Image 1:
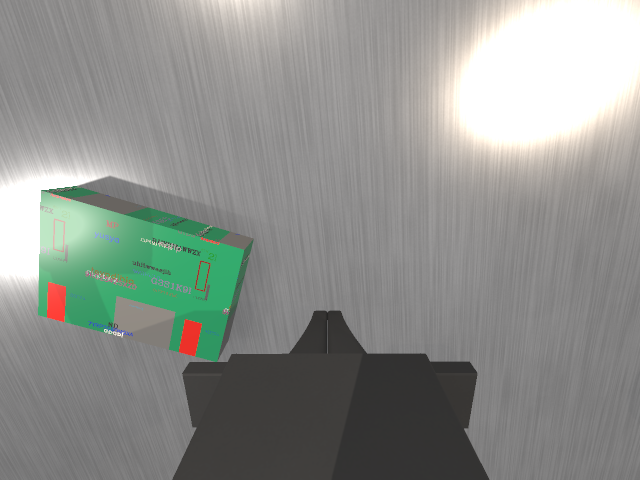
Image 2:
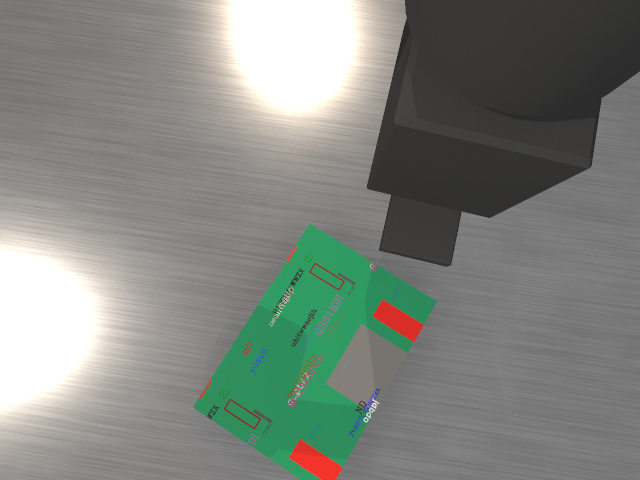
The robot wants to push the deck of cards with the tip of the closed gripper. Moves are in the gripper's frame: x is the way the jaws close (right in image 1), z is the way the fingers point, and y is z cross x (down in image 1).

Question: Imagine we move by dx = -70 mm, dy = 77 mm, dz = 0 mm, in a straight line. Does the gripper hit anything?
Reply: No.

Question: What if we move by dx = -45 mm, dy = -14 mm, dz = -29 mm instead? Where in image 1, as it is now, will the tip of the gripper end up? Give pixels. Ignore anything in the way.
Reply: [211, 323]

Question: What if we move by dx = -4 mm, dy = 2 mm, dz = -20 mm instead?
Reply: [318, 343]
